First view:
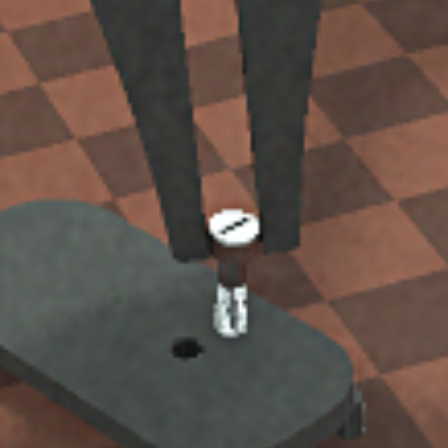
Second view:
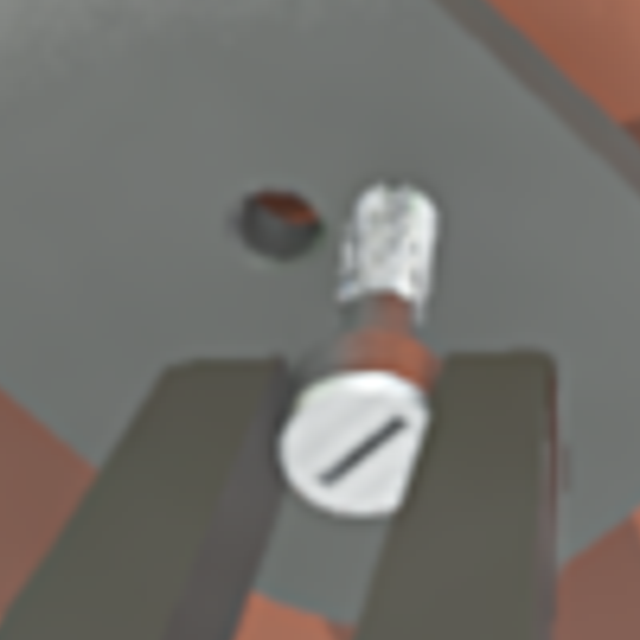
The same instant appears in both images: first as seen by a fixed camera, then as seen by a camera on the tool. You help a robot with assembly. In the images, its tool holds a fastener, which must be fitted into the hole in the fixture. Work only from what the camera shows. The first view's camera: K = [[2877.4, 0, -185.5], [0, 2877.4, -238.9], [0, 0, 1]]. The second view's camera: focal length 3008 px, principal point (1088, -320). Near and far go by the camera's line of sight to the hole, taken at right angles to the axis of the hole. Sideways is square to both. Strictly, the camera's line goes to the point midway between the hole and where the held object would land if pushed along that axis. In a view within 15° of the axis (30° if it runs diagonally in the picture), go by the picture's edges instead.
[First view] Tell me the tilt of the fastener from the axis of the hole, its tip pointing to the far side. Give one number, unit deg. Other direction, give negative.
3
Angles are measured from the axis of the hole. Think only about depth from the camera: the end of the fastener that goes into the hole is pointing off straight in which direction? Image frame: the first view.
Away from the camera
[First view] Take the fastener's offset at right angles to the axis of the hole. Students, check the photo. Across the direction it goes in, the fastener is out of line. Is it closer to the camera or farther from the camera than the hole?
Farther
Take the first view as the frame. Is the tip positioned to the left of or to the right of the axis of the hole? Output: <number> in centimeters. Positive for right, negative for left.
0.8
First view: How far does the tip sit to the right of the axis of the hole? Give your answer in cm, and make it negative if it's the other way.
0.8
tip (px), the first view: (229, 328)
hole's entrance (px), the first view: (186, 347)
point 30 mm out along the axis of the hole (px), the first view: (170, 203)
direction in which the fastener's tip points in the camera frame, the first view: [0.03, 0.89, 0.46]
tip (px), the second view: (391, 217)
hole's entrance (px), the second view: (276, 229)
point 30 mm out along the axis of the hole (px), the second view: (146, 540)
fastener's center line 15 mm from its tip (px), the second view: (372, 371)
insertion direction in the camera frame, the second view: [-0.02, -0.39, 0.92]
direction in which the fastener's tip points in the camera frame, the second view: [-0.13, -0.43, 0.89]
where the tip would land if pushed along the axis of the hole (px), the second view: (397, 201)
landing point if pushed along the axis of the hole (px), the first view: (230, 337)
